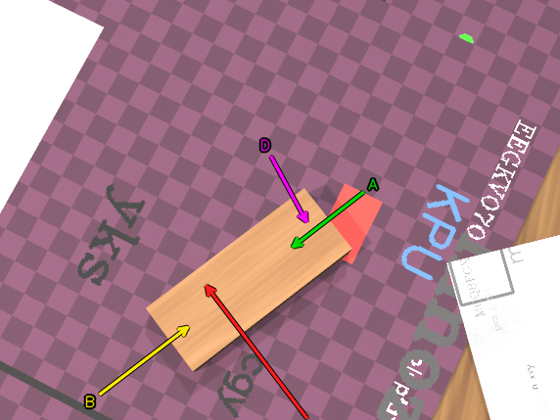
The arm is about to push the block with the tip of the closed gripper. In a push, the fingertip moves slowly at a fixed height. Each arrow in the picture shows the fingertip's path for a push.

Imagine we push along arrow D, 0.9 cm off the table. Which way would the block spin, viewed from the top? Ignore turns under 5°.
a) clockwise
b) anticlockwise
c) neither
a
